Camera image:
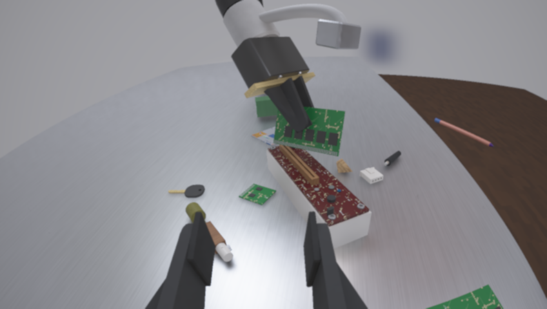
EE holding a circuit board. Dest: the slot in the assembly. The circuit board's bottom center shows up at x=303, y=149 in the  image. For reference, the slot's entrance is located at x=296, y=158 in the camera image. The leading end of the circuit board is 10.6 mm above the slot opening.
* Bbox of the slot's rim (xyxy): [282, 144, 314, 176]
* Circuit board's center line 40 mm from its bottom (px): x=308, y=112
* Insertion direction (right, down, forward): [0.07, 0.88, 0.46]
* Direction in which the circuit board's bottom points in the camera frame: [-0.13, 0.98, 0.13]
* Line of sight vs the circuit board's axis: 85°
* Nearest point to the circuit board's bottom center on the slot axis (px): x=296, y=150
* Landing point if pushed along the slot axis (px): x=303, y=157
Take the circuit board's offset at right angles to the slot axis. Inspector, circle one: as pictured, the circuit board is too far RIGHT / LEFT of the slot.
Right
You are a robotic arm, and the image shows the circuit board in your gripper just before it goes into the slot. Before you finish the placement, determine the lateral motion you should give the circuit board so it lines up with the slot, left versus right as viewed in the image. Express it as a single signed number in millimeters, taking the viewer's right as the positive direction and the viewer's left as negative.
-8 mm
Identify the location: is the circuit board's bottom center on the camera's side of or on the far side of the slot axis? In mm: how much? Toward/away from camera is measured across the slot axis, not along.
Unclear from this view: somewhere between 6 mm to the camera's side and 5 mm to the far side. A closer look or another angle would help.
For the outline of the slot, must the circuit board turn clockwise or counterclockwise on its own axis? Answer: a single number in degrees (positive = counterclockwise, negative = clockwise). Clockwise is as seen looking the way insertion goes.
-31
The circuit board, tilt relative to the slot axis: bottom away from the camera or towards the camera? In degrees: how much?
Towards, 21°
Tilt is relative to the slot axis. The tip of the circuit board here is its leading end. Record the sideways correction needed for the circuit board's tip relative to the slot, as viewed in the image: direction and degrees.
Right, 11°
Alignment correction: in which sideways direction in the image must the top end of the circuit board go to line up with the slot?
Left
